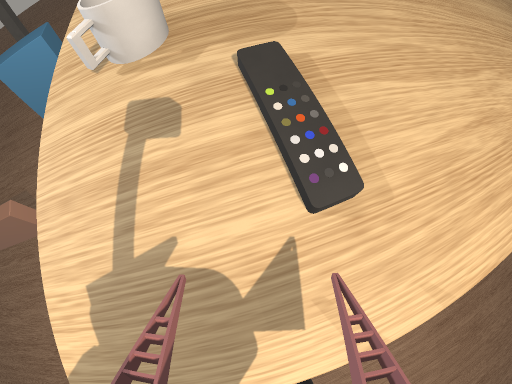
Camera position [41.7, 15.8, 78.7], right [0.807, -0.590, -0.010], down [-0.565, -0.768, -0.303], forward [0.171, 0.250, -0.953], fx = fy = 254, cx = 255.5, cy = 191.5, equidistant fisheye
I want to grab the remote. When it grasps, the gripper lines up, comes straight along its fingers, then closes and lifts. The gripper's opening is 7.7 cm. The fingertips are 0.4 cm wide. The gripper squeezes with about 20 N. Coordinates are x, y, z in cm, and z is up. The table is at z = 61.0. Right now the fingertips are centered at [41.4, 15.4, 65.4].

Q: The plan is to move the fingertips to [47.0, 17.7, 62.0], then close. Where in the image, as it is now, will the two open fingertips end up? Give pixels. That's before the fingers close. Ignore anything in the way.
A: [248, 200] and [356, 198]

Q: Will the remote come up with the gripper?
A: No.
